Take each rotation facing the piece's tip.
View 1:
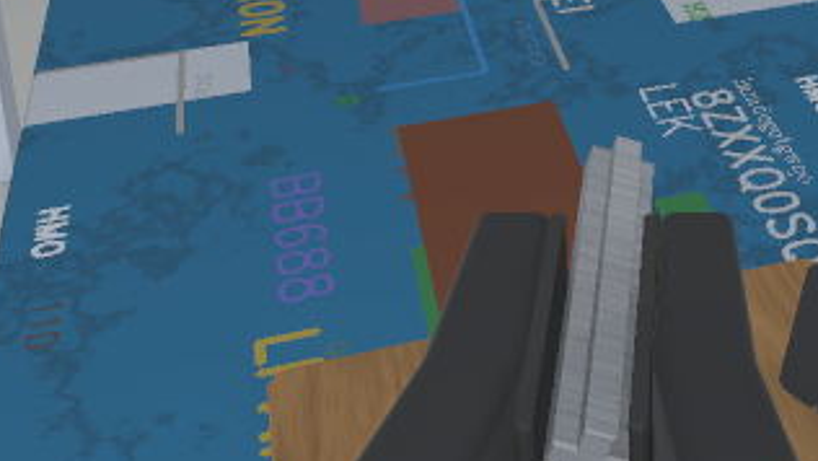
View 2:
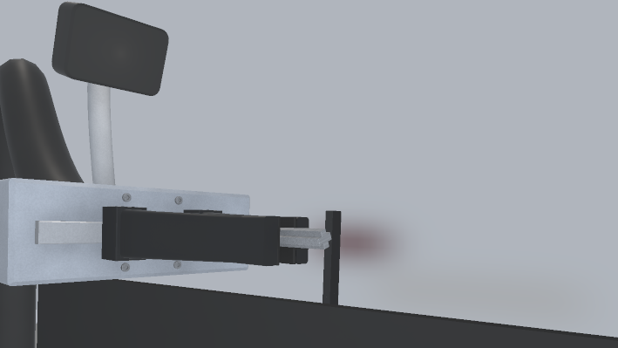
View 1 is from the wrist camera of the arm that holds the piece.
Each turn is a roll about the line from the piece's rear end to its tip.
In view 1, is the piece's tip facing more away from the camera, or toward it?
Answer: away
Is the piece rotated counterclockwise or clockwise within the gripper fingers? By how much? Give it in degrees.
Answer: 20 degrees counterclockwise
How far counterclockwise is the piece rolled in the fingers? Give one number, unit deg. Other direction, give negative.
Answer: 20
